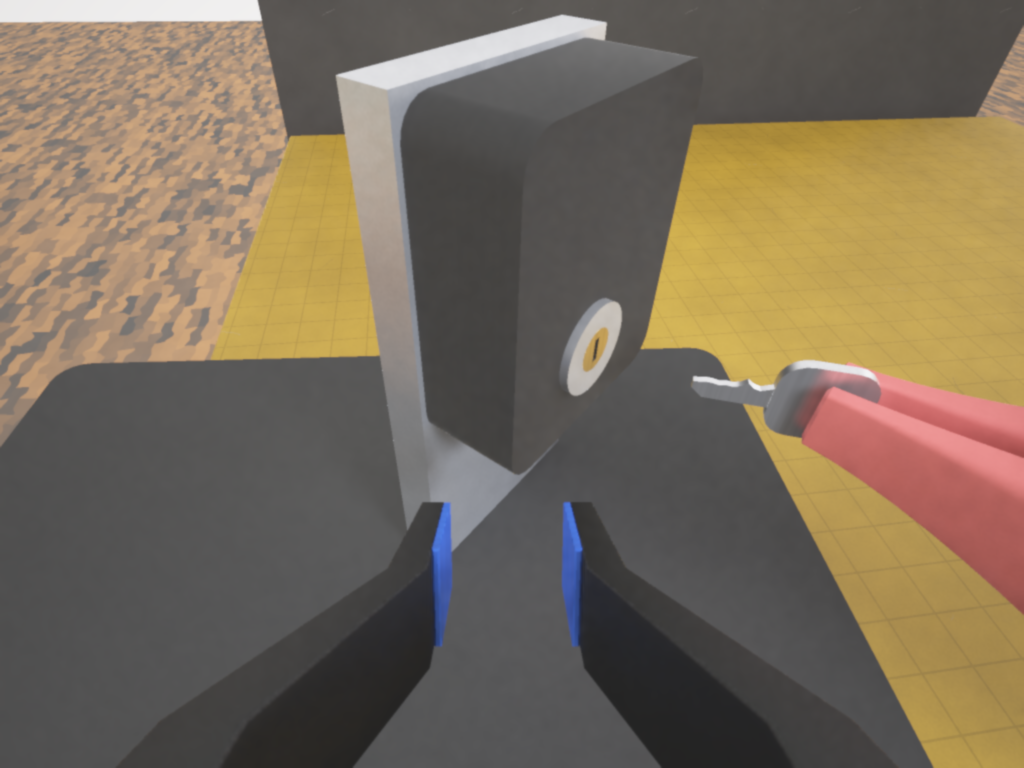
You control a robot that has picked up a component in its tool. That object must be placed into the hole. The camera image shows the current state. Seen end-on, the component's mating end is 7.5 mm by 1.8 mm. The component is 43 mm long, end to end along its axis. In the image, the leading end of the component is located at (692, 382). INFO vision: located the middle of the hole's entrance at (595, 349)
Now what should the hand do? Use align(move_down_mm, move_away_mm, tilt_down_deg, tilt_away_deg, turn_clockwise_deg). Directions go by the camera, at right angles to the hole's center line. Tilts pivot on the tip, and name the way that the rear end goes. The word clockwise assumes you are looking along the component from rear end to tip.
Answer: align(2.7, -2.8, 15, -19, 1)
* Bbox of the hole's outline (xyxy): [592, 336, 599, 362]
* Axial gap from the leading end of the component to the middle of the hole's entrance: 27.2 mm
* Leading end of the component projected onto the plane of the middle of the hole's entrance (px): (602, 342)
